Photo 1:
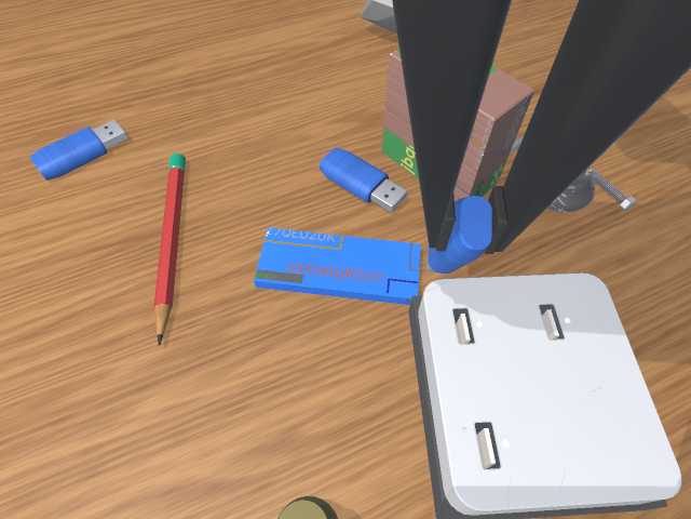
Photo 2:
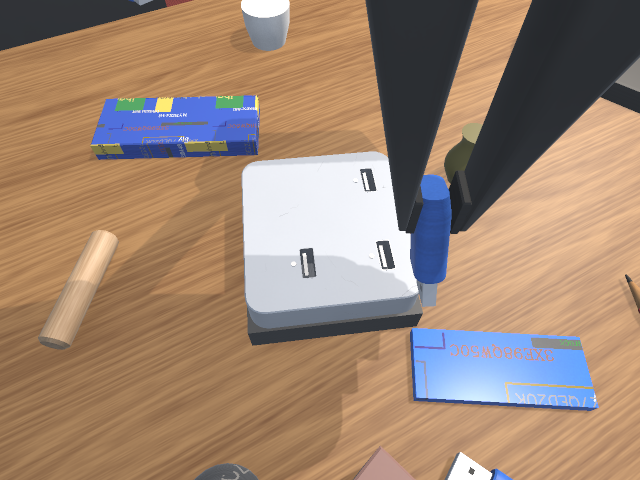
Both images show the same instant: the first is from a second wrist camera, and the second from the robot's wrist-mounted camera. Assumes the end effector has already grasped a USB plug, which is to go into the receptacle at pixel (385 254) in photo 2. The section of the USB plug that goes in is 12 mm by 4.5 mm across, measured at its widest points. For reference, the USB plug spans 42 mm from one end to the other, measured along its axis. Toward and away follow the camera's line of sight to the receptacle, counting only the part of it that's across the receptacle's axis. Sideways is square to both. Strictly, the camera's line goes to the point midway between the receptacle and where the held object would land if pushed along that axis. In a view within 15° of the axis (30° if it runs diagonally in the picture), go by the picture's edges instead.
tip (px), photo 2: [425, 294]
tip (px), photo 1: [433, 254]
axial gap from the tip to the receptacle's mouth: 10 mm
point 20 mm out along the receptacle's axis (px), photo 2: [392, 225]
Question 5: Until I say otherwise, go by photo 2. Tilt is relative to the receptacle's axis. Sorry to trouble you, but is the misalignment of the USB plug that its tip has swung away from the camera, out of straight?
No
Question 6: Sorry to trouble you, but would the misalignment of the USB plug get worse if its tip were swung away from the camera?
No
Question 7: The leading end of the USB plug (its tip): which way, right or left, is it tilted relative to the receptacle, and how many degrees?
Right, 13°
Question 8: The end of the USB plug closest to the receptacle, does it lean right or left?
It leans right.
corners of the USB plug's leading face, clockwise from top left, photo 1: [428, 237], [440, 238], [439, 272], [426, 271]
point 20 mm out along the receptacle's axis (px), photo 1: [477, 297]
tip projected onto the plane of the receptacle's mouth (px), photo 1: [429, 269]
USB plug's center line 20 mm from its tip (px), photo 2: [428, 247]
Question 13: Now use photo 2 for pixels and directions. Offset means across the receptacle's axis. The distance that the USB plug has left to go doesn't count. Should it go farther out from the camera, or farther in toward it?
Farther out from the camera, 15 mm.
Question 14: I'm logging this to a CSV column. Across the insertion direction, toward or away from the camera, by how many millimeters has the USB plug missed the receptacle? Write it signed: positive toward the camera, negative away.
15
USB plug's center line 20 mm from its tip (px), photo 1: [450, 241]
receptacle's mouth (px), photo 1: [463, 325]
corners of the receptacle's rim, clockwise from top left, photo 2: [375, 241], [388, 240], [395, 268], [382, 269]
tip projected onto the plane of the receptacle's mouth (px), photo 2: [420, 305]
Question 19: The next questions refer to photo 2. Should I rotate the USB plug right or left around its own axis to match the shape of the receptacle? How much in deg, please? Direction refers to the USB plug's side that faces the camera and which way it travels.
7° right
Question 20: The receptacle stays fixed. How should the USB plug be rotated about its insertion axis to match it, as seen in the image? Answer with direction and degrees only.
counterclockwise 7 degrees
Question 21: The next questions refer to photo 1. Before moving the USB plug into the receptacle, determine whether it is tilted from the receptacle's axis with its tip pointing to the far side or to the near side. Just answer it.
far side
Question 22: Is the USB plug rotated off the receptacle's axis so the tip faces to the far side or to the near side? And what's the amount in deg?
18° to the far side
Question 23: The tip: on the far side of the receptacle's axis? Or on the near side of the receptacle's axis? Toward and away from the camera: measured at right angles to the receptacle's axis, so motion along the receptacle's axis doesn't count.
far side
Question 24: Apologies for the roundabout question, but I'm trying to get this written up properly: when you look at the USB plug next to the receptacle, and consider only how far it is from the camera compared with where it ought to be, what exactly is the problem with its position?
It's too far from the camera
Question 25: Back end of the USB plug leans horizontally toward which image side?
Right
